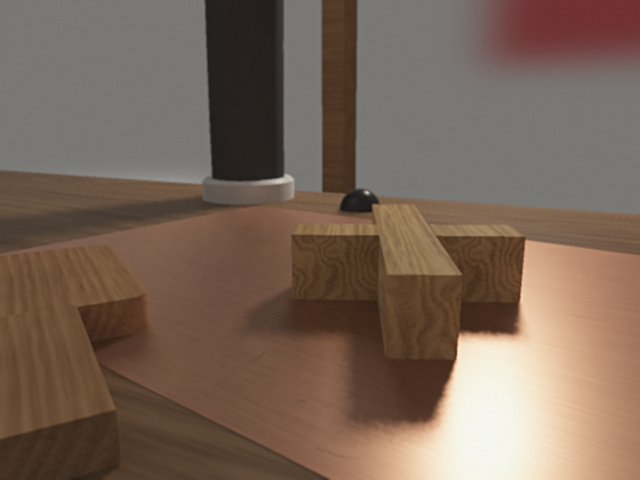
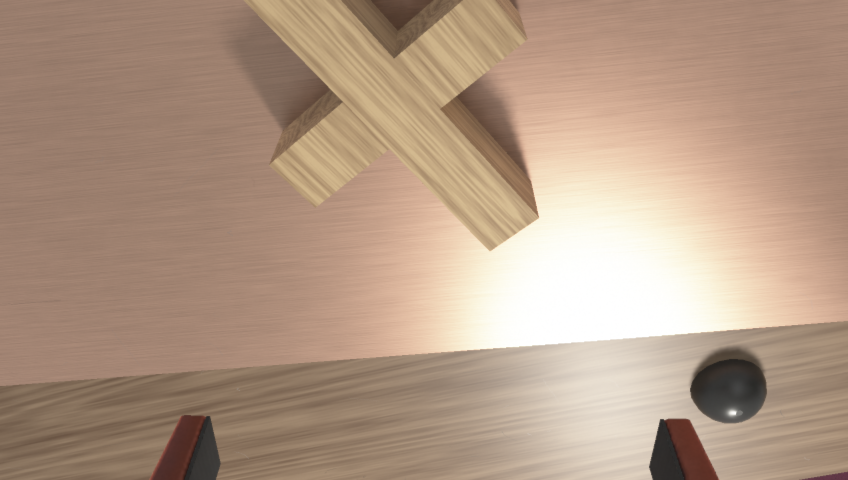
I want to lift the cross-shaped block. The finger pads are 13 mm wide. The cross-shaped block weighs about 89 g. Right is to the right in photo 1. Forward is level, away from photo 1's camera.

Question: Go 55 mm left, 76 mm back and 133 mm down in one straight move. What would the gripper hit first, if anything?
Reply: Nothing
